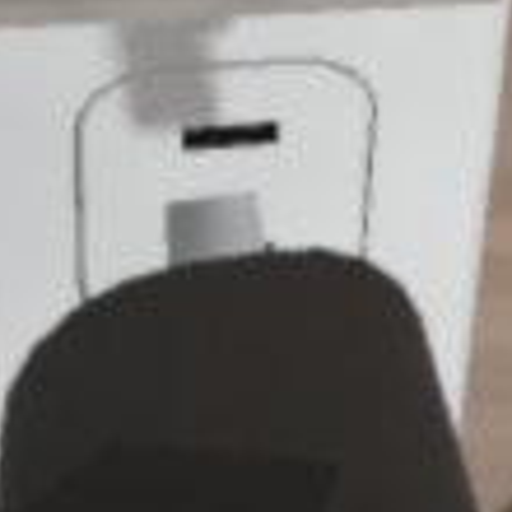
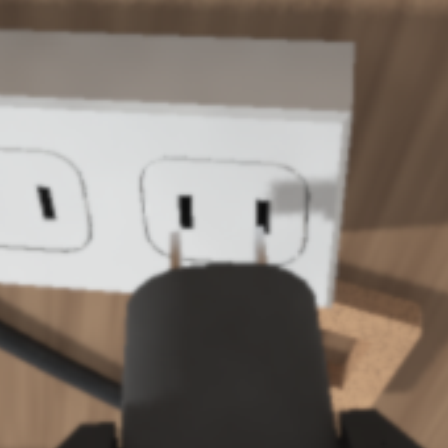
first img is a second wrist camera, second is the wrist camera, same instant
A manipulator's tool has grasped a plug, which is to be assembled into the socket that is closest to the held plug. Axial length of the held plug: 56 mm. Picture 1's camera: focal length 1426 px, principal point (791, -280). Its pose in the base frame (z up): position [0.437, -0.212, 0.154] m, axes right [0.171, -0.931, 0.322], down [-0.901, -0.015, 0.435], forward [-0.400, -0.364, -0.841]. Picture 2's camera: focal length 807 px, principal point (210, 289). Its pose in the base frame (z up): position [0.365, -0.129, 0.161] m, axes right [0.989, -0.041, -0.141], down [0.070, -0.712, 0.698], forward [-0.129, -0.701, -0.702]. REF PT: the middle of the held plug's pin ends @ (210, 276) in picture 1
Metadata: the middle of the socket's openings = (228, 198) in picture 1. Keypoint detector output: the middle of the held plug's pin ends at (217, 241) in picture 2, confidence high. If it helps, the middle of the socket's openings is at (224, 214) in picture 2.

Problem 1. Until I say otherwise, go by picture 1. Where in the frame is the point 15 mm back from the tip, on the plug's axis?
(223, 416)

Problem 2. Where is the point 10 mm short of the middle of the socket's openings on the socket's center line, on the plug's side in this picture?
(226, 295)

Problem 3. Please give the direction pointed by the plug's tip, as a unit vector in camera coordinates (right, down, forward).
[-0.41, -0.27, 0.87]

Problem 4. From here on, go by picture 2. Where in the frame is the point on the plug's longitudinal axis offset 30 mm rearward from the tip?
(226, 404)

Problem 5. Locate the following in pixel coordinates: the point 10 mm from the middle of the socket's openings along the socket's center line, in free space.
(215, 255)

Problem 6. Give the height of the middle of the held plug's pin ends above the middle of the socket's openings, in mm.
8.1 mm

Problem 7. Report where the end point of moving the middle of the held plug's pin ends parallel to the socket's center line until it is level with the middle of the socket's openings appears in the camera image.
(224, 209)

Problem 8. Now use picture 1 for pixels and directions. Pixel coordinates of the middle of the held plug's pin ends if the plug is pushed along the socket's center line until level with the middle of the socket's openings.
(212, 199)

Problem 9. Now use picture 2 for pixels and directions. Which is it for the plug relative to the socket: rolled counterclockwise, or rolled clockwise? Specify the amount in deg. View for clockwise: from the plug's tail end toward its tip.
0°

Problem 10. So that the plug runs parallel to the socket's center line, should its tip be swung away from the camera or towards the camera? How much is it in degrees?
Away, 2°

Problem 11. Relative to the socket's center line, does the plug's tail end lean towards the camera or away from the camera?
Away

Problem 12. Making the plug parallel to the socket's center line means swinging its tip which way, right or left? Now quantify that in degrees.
Right, 10°

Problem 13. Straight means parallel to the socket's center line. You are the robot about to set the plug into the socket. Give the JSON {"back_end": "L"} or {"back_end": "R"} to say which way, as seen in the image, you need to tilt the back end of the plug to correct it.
{"back_end": "L"}

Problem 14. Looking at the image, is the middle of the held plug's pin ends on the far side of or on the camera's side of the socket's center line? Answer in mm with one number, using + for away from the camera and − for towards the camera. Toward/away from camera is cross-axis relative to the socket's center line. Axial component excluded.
-1.2

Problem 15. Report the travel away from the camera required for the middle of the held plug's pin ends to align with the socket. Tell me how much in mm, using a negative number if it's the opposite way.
1.2

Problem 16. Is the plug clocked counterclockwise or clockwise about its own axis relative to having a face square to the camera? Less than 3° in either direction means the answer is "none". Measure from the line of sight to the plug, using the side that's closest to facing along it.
none
